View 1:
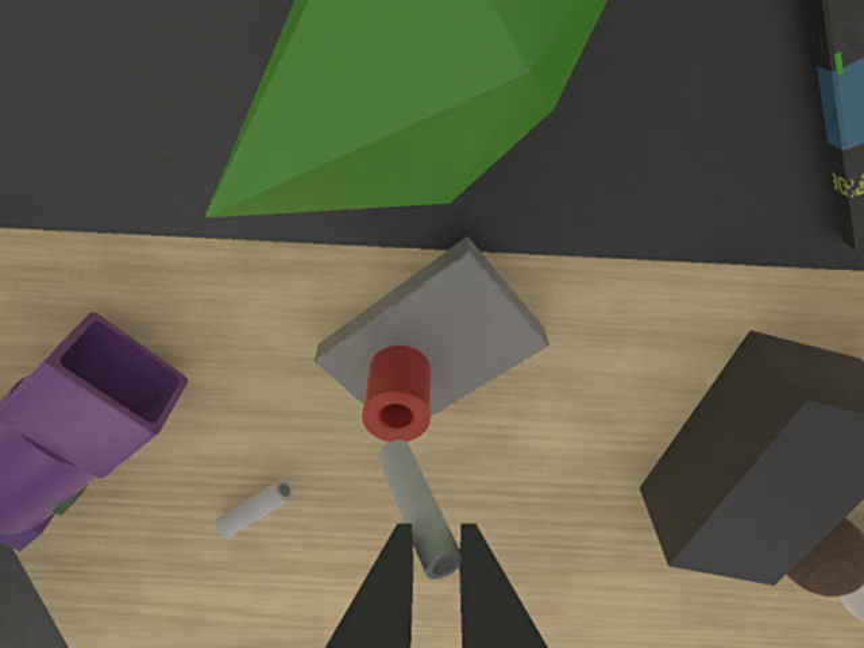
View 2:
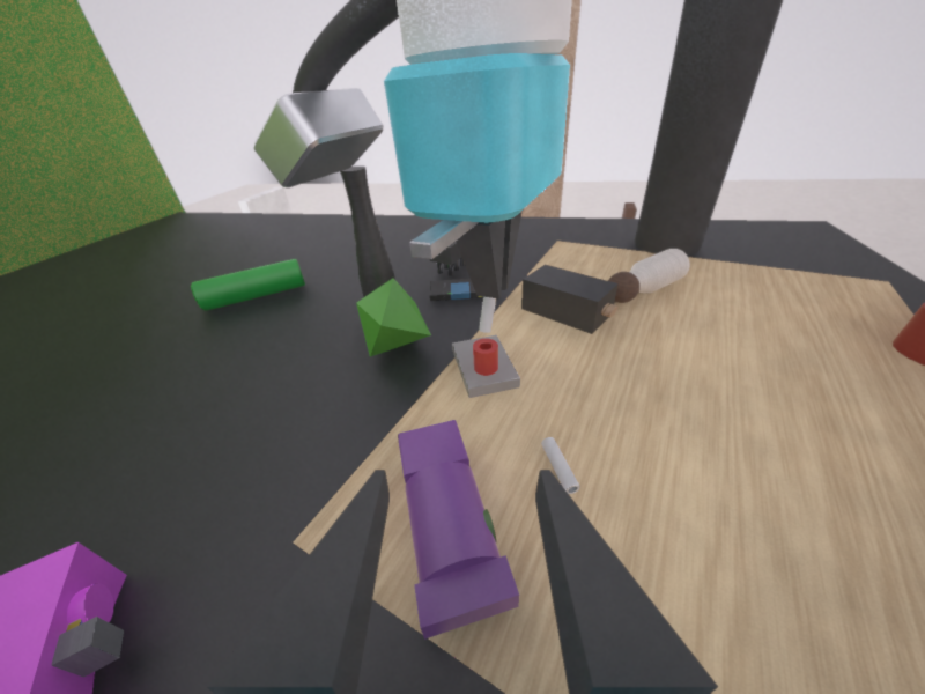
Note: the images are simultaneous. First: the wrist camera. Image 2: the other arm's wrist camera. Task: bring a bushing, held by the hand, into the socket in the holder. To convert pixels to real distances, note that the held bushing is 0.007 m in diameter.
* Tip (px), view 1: [393, 452]
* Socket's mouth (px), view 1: [396, 418]
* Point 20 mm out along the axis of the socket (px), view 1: [390, 490]
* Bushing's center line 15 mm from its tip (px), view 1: [419, 509]
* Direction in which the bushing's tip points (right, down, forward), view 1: [-0.37, -0.53, 0.76]
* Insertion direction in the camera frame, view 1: [0.00, -0.55, 0.83]
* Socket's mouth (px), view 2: [485, 345]
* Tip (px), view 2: [484, 330]
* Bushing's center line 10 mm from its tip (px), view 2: [487, 313]
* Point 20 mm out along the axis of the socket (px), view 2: [484, 316]
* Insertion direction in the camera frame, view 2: [0.06, 0.80, 0.60]
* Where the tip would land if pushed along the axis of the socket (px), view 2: [485, 345]
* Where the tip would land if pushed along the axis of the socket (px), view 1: [396, 417]

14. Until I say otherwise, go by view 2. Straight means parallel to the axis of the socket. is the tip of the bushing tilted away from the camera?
no

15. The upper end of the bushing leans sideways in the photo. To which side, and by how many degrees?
Right, 10°

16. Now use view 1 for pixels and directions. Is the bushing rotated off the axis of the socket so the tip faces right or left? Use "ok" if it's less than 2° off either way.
Left

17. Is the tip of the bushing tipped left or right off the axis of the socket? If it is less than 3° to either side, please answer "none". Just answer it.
Left
